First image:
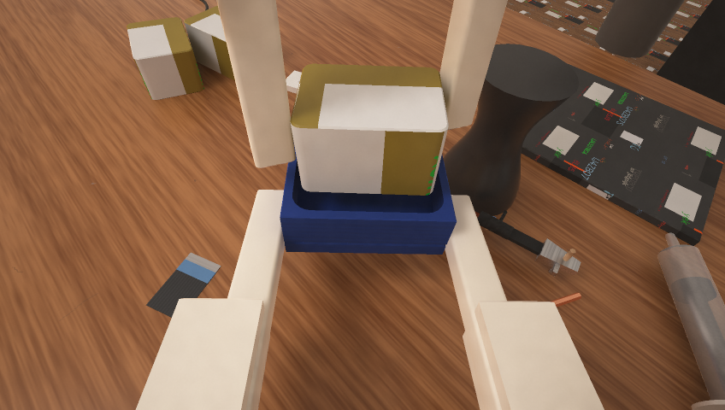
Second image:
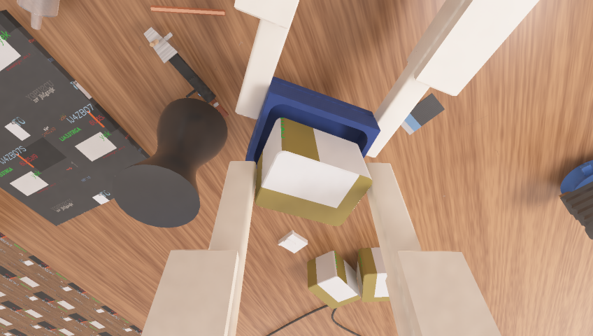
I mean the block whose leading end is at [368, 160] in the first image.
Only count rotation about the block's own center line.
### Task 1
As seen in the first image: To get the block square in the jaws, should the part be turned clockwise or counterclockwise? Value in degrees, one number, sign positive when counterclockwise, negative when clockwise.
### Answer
+22
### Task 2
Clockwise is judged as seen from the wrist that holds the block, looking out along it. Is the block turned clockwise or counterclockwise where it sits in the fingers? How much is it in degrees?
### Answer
clockwise, 22 degrees
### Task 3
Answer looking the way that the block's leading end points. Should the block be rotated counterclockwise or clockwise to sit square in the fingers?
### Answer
counterclockwise
